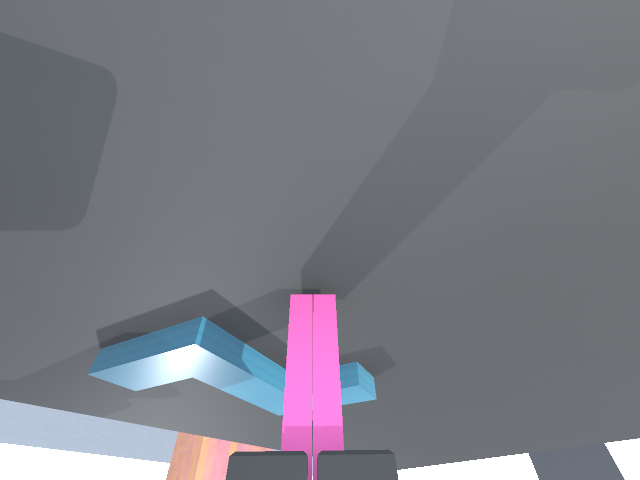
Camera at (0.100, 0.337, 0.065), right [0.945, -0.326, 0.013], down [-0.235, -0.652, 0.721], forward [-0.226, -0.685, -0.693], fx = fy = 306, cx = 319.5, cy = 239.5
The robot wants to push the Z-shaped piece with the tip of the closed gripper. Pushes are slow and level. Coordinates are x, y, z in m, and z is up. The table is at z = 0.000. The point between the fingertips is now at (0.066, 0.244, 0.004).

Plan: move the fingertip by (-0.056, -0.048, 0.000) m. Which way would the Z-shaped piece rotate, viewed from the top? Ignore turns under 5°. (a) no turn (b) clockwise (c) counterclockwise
c
